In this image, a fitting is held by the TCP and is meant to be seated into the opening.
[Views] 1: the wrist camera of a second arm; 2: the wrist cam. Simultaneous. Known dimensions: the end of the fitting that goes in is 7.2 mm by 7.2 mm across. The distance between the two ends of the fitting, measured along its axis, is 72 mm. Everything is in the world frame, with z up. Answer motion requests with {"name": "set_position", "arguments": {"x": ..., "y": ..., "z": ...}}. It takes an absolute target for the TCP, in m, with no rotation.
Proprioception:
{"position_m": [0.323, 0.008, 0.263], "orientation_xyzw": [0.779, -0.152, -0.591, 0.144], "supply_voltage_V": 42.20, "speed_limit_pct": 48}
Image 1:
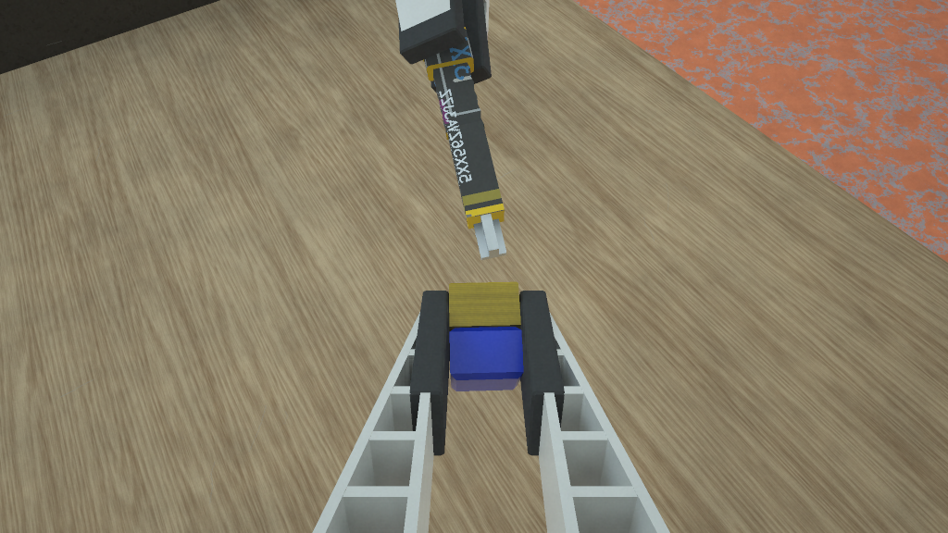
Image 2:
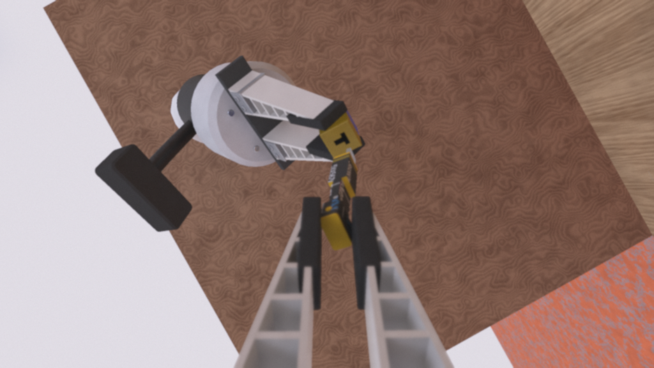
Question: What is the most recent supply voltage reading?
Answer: 42.20 V
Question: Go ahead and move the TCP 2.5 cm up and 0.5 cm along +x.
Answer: {"name": "set_position", "arguments": {"x": 0.328, "y": 0.008, "z": 0.288}}
